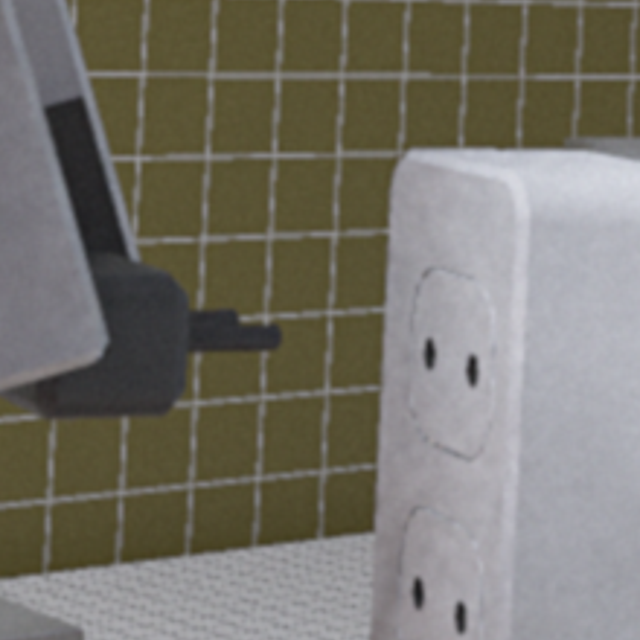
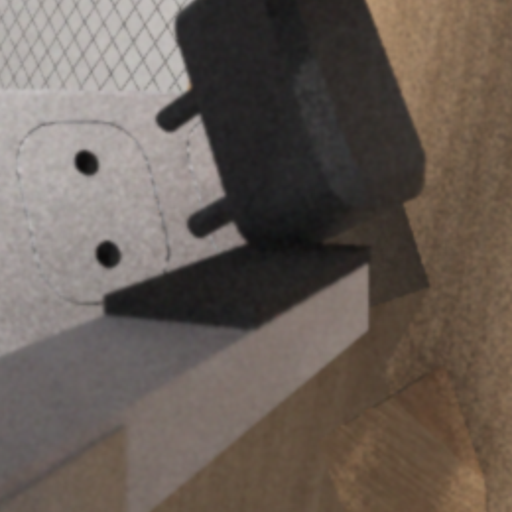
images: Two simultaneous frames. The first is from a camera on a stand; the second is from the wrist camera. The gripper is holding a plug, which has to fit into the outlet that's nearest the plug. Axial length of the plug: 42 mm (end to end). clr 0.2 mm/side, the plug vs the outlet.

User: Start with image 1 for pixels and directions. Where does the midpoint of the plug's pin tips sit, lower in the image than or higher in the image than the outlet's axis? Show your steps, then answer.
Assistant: Tip at (256, 329), outlet at (450, 362)
Gap along the axis ≈ 32.7 mm
Pushed straight in, it lands at (443, 326)
Its miss has a component of 35.8 px toward the top of the picture
Scale that way ≈ 6.05 px/mm
Offset = 35.8 / 6.05 = 5.9 mm
Answer: higher
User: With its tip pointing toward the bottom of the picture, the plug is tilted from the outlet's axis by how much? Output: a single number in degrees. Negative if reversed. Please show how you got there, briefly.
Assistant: Tip at (256, 329)
20 mm back along its center line: (139, 331)
If it were straight, that would be at (137, 331)
The difference has a component of 0.6 px toward the bottom of the picture
At about 6.31 px/mm, that's 0.6 / 6.31 = 0.1 mm
Its rear end leans asin(0.1 / 20) = 0° that way
Answer: 0
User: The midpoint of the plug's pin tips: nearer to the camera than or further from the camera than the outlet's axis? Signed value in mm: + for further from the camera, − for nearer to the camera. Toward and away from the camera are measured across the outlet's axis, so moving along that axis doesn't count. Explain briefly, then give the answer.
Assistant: Image 1: tip at (256, 329), outlet at (450, 362)
Image 2: tip at (180, 173), outlet at (97, 208)
Let g be the gap along the axis, d the offset away from image 1's camera, and s the offset downward in image 1
s ≈ -5.9 mm
In image 1 it looks 31.5 mm out along the axis: 0.93 g + 0.38 d = 31.5
In image 2 it looks 2.0 mm across the axis (down is positive): 0.98 d + 0.21 s = 2.0
Solving: g = 32.5 mm, d = 3.3 mm
Answer: 3.3
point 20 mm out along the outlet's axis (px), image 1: (337, 364)
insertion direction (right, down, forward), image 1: [0.89, 0.05, 0.45]
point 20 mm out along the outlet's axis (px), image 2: (156, 174)
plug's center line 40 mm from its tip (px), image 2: (345, 68)
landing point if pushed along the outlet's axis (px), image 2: (77, 231)
